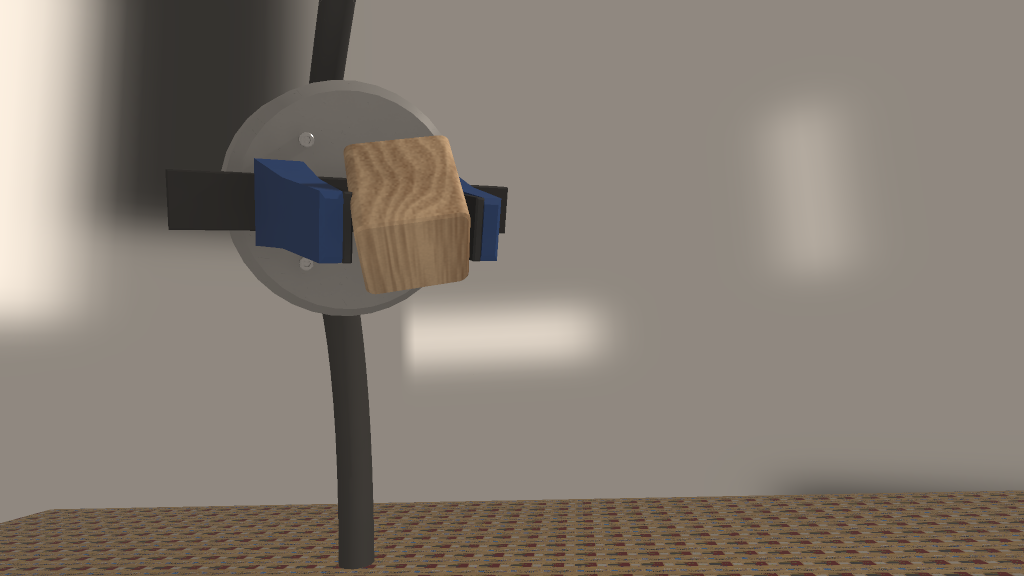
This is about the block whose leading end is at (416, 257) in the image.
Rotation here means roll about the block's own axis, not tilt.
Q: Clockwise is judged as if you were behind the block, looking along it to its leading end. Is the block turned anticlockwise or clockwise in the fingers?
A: clockwise
